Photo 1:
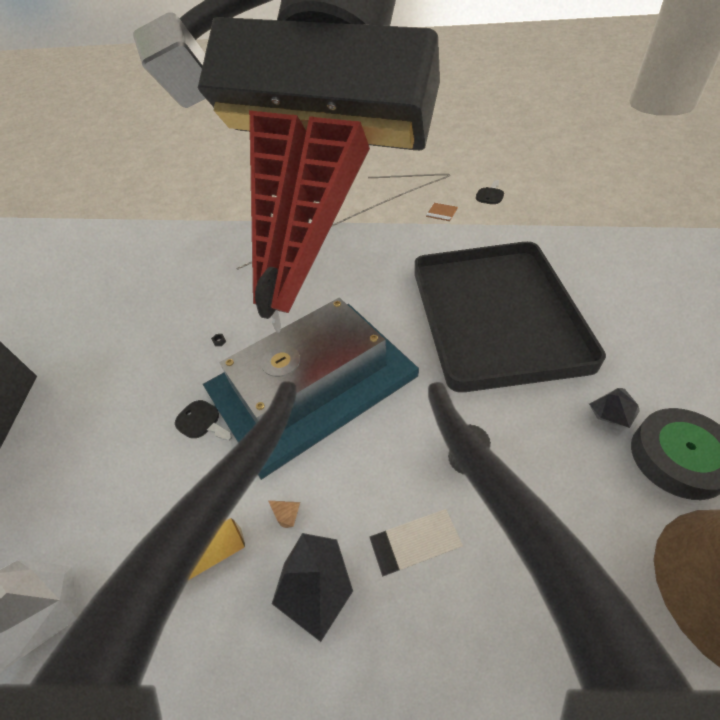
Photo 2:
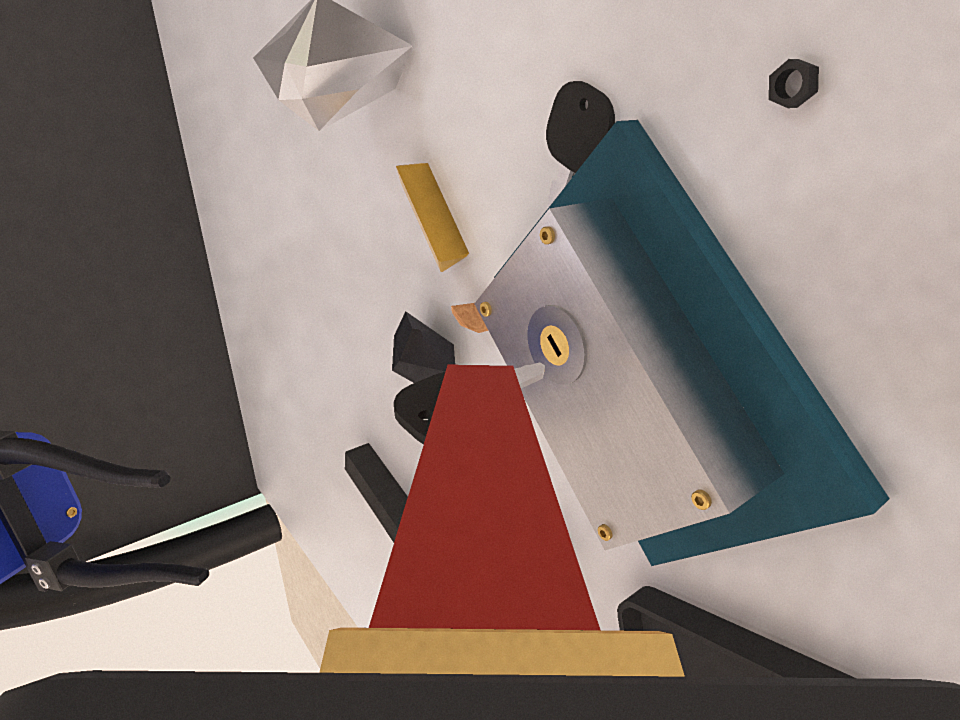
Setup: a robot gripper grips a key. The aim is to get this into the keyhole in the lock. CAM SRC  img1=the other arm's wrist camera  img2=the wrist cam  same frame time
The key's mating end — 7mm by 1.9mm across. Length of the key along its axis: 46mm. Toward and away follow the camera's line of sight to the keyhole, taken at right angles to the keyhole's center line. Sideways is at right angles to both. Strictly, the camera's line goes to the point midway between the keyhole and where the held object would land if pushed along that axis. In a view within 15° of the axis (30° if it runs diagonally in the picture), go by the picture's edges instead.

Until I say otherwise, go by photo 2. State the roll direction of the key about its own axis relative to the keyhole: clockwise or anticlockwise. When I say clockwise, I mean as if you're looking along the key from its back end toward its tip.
anticlockwise
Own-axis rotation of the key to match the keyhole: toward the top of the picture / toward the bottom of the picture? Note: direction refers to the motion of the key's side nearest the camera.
down
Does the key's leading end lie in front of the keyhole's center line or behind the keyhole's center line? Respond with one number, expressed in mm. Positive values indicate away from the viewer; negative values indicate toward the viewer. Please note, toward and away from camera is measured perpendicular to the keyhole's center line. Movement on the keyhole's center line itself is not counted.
-10.0
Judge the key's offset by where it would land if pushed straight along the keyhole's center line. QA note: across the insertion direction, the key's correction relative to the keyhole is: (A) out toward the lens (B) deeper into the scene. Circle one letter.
B
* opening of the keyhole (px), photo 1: [280, 360]
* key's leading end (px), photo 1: [278, 331]
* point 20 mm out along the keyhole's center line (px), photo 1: [273, 339]
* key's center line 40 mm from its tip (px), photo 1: [266, 282]
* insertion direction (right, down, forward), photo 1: [0.08, 0.64, 0.77]
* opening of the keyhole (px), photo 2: [554, 345]
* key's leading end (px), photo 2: [542, 366]
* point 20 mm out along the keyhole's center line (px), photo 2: [505, 362]
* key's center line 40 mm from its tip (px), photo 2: [427, 419]
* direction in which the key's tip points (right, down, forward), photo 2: [0.78, -0.32, 0.54]
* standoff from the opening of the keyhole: 15.5 mm
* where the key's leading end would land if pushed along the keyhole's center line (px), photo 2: [580, 352]
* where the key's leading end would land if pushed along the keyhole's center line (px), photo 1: [283, 347]
